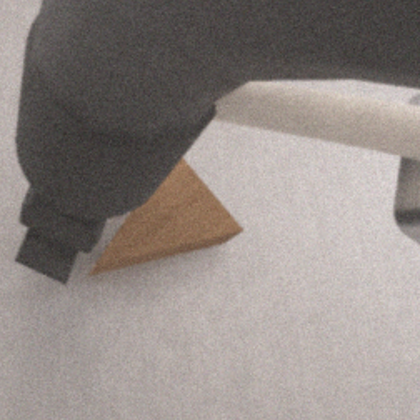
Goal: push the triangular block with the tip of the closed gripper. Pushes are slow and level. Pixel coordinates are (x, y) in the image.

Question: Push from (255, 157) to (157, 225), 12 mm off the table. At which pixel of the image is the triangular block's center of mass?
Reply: (164, 220)

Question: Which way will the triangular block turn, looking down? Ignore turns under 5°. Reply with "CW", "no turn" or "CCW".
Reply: no turn
